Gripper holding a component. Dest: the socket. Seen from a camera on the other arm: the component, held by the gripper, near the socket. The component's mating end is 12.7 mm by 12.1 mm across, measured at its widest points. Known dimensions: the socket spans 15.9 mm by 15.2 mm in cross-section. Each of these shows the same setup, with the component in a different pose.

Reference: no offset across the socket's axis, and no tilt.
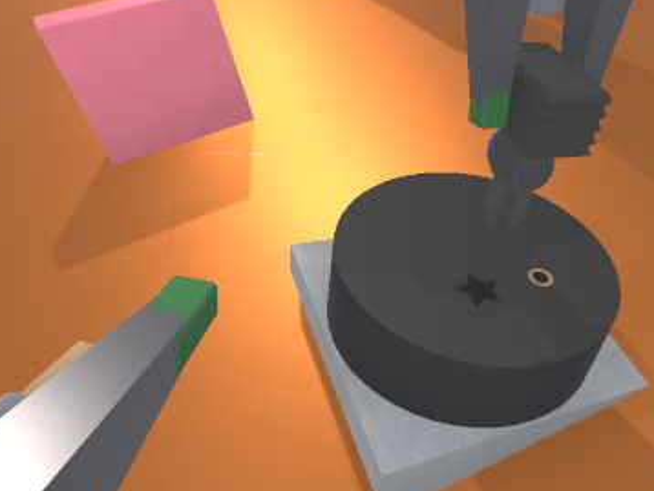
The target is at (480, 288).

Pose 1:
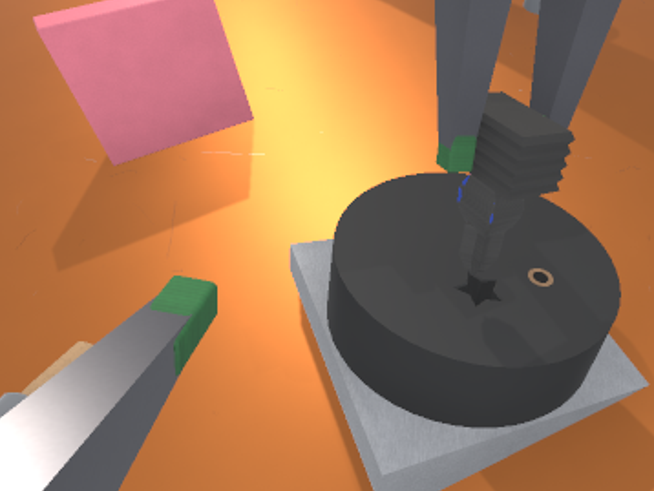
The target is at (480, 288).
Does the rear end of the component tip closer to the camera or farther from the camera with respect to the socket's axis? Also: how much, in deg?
farther, 6°
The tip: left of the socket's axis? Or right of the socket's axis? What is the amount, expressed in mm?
left, 3.8 mm
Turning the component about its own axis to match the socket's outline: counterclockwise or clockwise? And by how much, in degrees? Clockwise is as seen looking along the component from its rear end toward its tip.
clockwise, 10°
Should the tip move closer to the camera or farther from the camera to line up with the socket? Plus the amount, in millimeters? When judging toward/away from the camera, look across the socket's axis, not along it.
farther, 4.5 mm
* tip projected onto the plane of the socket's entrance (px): (467, 294)
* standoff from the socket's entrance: 11.2 mm

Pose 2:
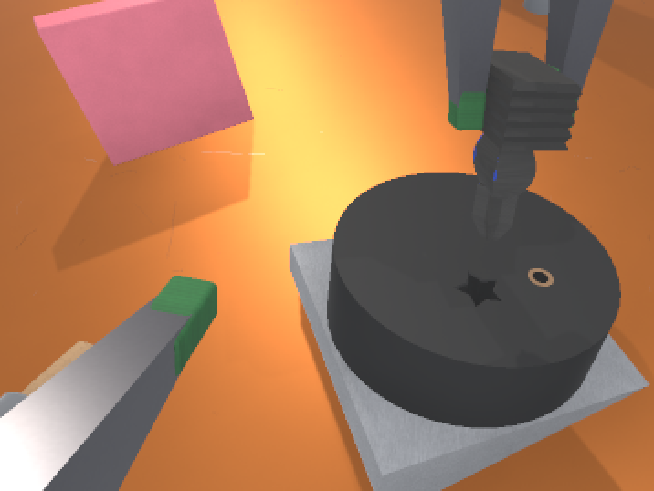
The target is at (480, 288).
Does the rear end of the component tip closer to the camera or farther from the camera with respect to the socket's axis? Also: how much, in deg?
farther, 7°
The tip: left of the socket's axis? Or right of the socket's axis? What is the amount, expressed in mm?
left, 2.0 mm
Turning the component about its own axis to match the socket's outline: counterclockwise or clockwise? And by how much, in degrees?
counterclockwise, 6°
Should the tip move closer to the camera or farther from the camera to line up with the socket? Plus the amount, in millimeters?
farther, 2.4 mm
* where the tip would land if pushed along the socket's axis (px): (473, 291)
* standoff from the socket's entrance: 24.1 mm

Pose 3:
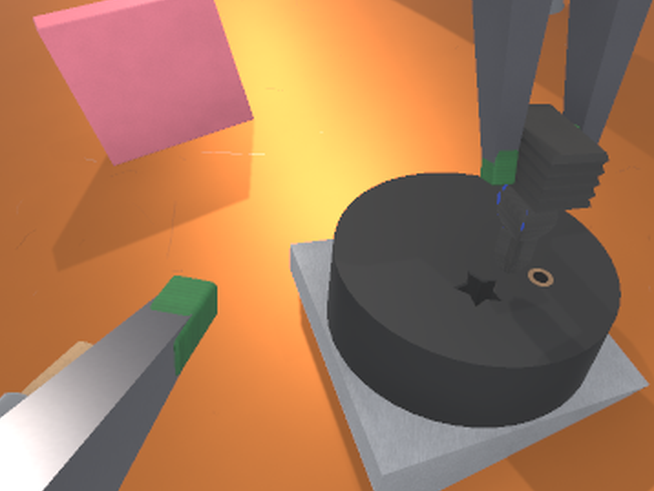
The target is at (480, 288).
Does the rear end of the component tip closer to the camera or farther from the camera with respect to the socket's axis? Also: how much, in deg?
farther, 2°
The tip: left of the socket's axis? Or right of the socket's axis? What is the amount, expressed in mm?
right, 6.8 mm
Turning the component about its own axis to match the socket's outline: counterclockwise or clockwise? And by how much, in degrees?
0°
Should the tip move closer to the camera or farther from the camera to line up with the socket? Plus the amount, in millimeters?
closer, 5.6 mm
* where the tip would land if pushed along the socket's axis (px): (502, 284)
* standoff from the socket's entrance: 7.3 mm

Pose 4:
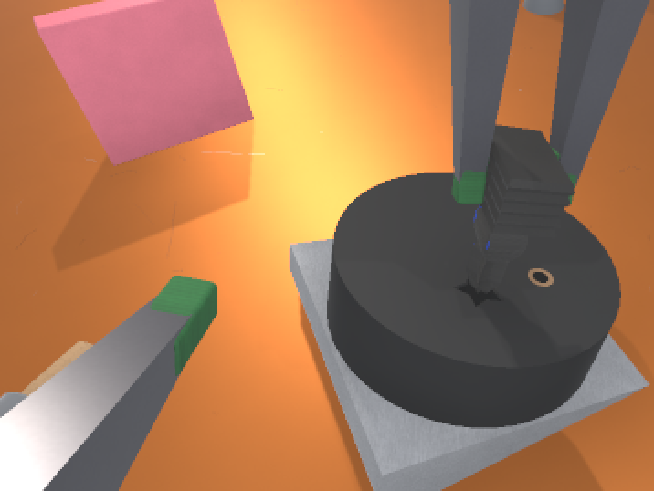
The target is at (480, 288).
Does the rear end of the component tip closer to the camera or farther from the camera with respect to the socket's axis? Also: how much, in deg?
farther, 1°
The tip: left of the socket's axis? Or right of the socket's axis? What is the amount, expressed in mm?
left, 0.2 mm
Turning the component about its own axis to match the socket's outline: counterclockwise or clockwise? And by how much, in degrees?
counterclockwise, 14°
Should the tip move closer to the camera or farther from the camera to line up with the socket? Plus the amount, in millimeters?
closer, 0.1 mm
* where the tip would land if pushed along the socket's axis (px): (479, 288)
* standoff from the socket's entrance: 0.3 mm

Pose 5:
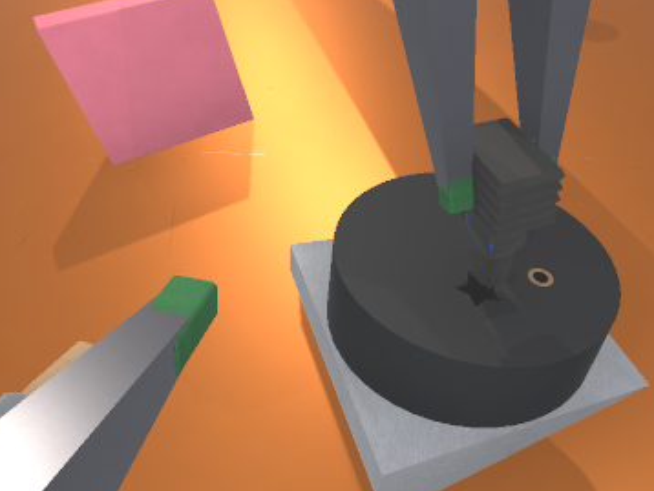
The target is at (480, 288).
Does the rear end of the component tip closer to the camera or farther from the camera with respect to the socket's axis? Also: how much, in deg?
closer, 4°
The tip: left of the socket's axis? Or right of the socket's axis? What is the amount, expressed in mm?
right, 2.5 mm
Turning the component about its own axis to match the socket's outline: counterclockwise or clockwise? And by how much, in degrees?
clockwise, 1°
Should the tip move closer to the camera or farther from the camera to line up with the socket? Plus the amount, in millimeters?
closer, 1.4 mm
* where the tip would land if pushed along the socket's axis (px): (488, 288)
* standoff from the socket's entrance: 2.4 mm

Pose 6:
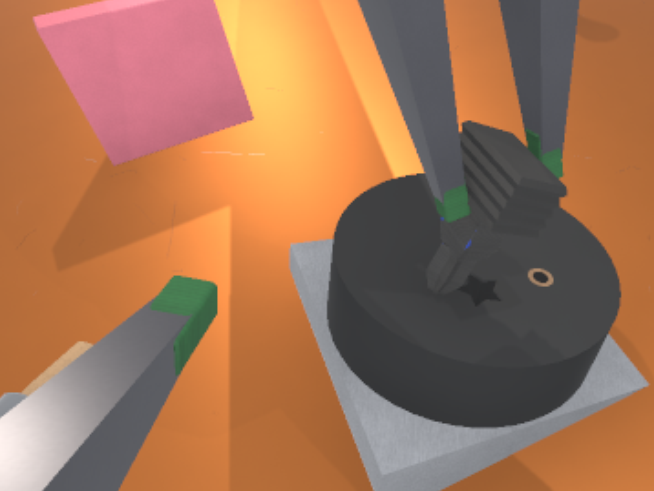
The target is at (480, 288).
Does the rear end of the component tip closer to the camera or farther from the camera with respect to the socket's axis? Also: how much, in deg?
farther, 11°
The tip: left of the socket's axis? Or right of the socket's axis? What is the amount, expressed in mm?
left, 14.3 mm
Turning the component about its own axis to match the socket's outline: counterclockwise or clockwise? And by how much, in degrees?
clockwise, 3°
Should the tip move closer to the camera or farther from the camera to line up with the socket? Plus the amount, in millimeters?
farther, 7.4 mm
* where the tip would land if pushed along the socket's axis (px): (435, 291)
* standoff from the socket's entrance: 1.0 mm

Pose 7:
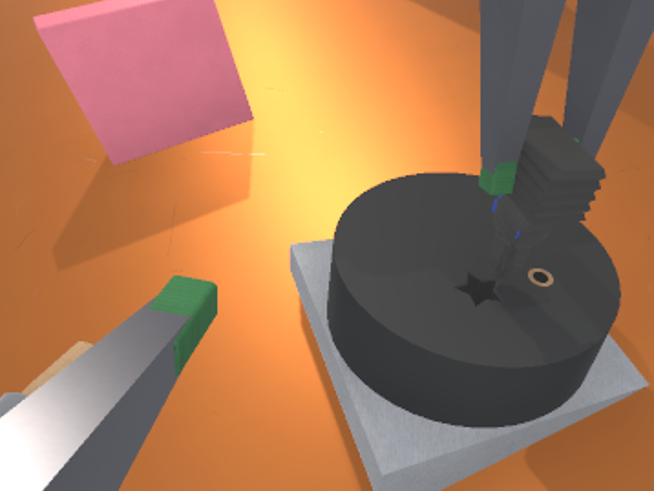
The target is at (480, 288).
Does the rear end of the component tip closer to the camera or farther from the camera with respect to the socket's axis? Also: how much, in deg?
farther, 1°
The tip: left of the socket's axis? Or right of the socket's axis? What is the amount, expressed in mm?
right, 4.7 mm
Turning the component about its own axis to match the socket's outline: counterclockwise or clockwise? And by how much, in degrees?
0°
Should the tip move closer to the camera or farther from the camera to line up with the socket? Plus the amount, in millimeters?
closer, 6.8 mm
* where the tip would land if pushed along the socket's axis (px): (497, 280)
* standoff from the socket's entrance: 3.1 mm
